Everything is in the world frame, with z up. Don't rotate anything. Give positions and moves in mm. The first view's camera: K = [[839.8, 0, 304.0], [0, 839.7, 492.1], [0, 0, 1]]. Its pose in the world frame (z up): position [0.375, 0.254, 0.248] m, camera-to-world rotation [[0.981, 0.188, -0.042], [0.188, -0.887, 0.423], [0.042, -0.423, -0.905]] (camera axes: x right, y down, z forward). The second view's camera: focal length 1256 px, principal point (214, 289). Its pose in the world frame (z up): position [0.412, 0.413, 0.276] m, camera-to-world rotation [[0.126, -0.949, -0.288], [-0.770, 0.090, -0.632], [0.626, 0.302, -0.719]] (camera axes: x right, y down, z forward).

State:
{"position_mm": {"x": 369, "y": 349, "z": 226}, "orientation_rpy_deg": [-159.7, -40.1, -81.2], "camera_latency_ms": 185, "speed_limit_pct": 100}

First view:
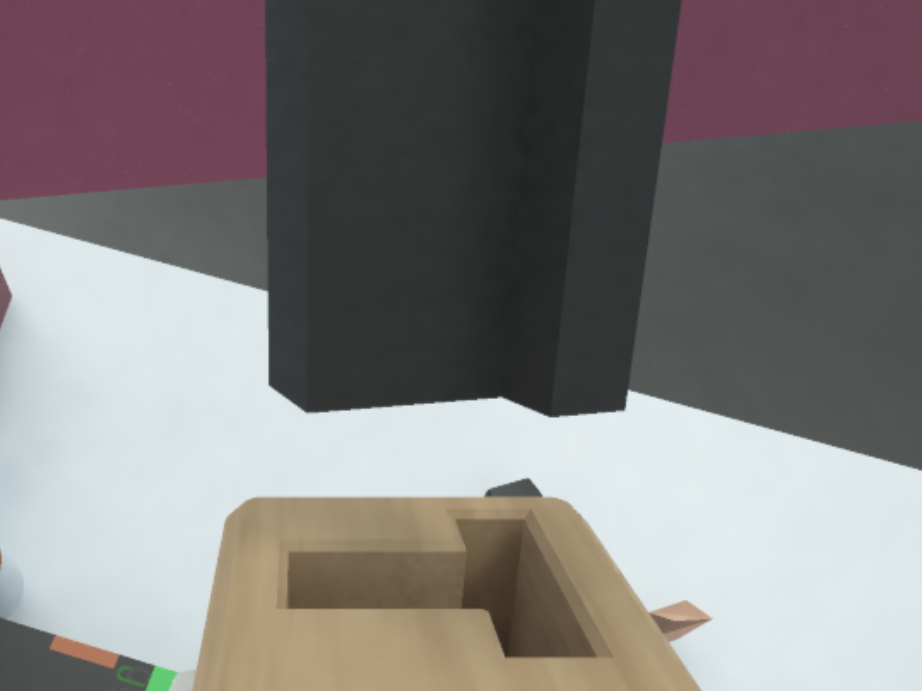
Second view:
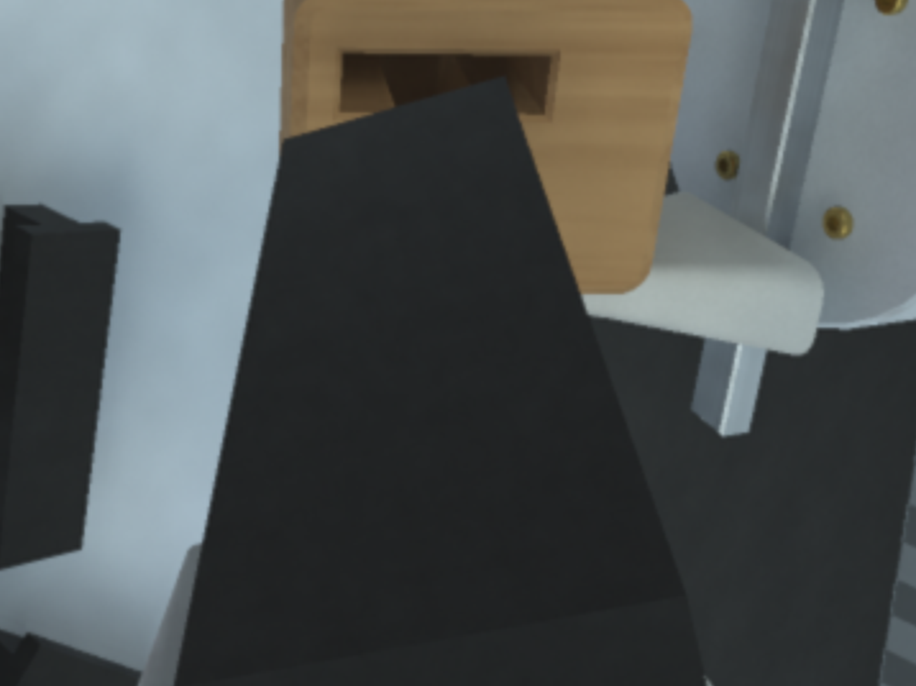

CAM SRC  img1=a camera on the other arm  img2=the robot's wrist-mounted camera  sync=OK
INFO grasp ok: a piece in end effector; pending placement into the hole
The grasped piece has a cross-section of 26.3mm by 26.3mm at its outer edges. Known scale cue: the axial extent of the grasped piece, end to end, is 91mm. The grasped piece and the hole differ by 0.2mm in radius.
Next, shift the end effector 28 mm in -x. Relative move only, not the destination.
{"x": -28, "y": 0, "z": 0}
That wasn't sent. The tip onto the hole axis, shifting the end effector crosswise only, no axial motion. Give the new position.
{"x": 370, "y": 346, "z": 229}
